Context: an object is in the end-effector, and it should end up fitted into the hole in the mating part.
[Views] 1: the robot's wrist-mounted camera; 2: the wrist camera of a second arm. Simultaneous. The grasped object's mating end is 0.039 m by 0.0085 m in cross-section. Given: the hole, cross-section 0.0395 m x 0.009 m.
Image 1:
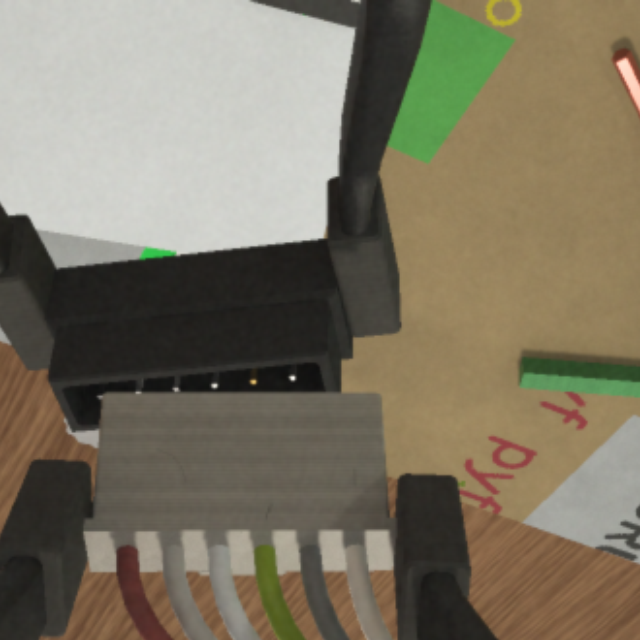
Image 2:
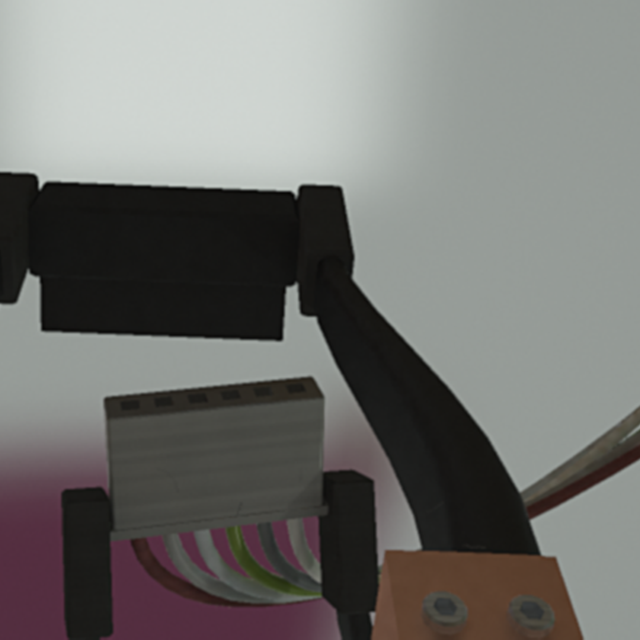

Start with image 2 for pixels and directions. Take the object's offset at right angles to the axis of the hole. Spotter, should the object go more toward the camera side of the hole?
No
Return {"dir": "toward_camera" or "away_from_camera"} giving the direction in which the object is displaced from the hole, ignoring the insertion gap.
{"dir": "toward_camera"}
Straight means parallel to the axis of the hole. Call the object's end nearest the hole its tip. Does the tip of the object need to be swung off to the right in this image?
Yes.
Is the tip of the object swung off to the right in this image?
No.
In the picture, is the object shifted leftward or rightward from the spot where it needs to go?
It's shifted rightward.
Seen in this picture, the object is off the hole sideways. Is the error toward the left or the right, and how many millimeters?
Toward the right, 9.4 mm
